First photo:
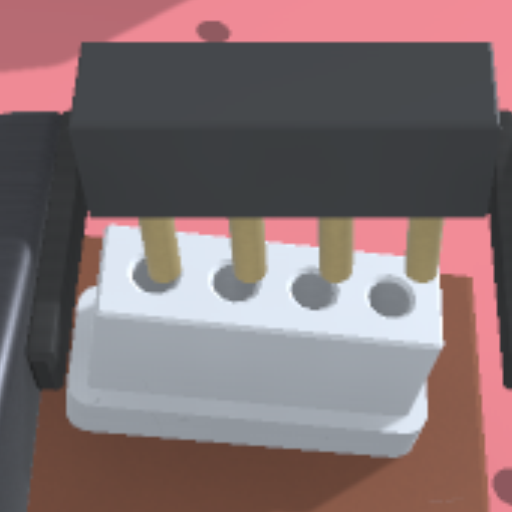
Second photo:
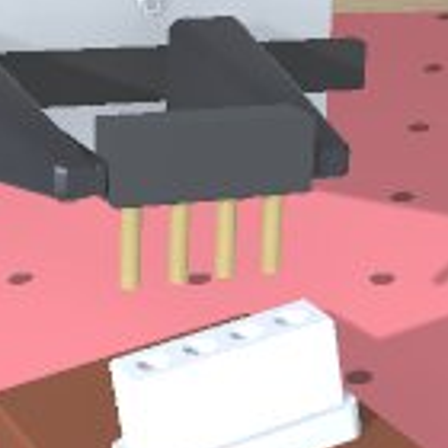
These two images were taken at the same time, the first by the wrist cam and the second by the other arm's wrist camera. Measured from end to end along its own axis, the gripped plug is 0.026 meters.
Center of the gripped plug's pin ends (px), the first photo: (293, 269)
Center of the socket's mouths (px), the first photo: (274, 284)
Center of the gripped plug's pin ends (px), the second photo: (201, 278)
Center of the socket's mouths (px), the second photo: (222, 339)
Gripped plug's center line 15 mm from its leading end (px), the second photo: (204, 187)
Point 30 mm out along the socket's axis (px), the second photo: (195, 162)
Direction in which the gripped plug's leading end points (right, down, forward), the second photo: [-0.06, 0.95, 0.31]
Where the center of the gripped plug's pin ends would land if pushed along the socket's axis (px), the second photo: (209, 331)
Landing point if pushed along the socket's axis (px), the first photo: (277, 320)
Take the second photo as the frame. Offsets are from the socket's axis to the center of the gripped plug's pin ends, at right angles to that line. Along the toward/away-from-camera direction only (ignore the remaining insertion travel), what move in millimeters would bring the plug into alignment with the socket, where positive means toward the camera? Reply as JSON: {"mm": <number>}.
{"mm": 3.8}
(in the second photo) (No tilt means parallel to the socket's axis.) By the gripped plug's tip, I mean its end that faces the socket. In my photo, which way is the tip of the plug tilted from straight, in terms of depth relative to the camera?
Toward the camera
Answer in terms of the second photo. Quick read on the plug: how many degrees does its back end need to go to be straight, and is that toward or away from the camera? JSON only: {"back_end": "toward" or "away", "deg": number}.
{"back_end": "toward", "deg": 4}
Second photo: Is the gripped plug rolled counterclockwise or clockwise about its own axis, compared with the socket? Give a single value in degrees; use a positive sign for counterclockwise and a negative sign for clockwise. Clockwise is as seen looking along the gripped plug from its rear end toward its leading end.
0
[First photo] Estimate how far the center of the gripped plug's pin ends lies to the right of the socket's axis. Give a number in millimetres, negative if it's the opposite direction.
1.3
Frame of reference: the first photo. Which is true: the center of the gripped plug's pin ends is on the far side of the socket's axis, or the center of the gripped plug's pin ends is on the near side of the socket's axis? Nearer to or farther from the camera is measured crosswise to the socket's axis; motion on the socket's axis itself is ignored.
Near side
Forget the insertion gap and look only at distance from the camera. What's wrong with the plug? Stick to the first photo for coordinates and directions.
Too close to the camera.
